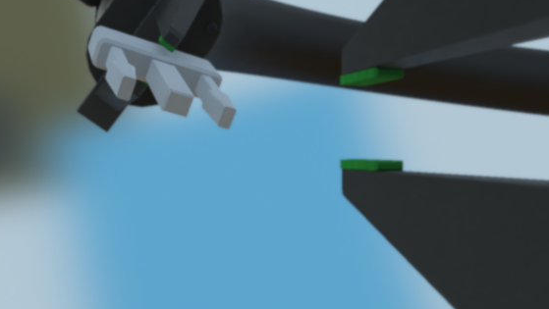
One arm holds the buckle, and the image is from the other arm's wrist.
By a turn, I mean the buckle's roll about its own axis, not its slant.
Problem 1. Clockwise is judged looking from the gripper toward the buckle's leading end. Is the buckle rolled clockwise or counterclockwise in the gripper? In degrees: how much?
18° clockwise

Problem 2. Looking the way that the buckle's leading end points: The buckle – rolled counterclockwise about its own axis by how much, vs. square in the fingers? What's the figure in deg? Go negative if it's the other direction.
-18

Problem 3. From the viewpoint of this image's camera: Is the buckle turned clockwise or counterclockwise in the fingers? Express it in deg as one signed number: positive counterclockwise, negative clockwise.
18
